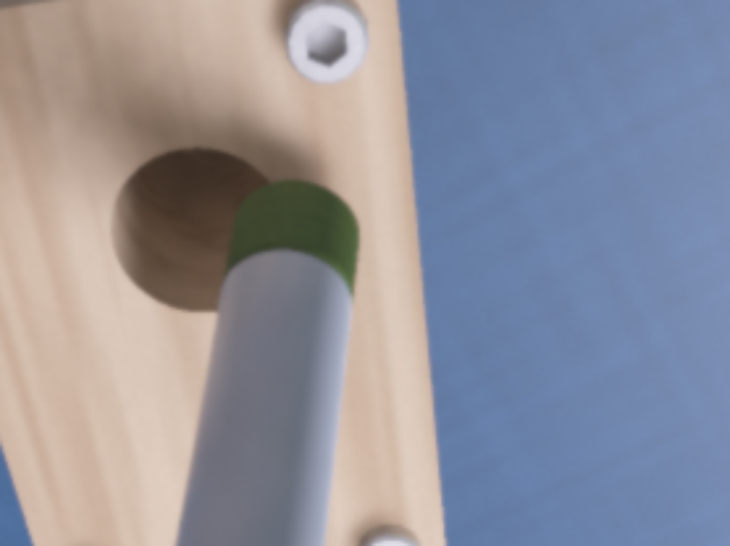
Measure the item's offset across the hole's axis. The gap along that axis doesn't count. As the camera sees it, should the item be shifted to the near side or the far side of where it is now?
the far side
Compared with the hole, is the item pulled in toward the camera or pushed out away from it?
Pulled in
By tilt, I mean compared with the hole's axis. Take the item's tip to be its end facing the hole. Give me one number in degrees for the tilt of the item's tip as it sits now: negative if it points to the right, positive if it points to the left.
-4°
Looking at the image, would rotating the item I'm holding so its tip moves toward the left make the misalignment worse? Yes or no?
No
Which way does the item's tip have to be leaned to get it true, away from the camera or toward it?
Away
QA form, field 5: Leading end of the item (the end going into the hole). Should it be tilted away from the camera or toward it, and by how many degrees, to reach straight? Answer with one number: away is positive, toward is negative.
10°
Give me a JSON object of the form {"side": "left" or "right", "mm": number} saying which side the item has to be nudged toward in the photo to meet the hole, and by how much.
{"side": "left", "mm": 8}
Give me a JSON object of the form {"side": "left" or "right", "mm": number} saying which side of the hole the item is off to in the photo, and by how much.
{"side": "right", "mm": 8}
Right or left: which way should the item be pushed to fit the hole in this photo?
It should be pushed to the left.
